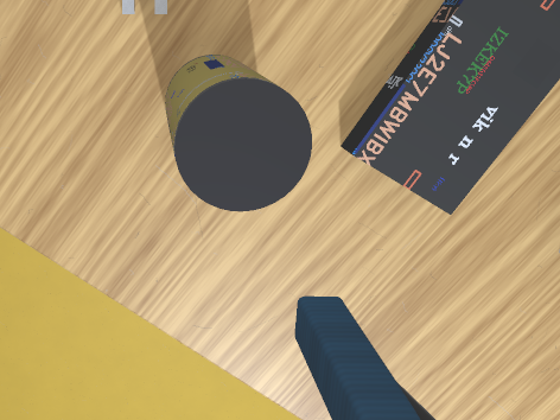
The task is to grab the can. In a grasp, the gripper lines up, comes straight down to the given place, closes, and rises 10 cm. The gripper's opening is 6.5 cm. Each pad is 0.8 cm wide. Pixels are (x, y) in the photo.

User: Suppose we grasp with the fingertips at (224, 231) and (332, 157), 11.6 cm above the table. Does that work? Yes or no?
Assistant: No
